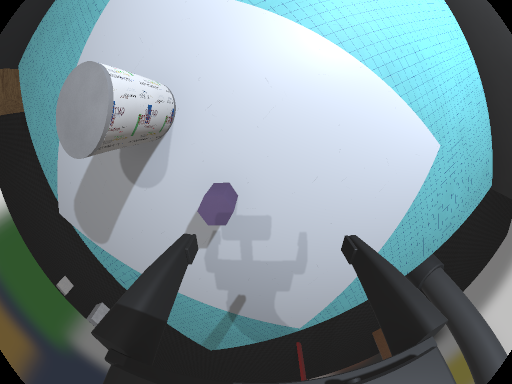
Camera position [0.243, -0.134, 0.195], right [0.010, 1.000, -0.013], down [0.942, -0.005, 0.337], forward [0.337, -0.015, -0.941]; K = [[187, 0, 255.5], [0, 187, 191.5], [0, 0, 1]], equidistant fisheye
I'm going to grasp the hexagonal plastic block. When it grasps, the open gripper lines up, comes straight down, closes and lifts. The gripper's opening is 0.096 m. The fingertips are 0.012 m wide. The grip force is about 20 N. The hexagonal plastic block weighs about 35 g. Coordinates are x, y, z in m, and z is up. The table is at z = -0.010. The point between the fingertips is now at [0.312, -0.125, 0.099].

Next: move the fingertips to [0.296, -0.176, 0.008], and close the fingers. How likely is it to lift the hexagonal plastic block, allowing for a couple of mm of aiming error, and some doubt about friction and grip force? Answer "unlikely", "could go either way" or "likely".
unlikely

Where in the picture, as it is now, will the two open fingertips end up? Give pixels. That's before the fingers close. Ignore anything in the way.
[177, 179] and [264, 180]

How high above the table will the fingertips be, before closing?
0.018 m
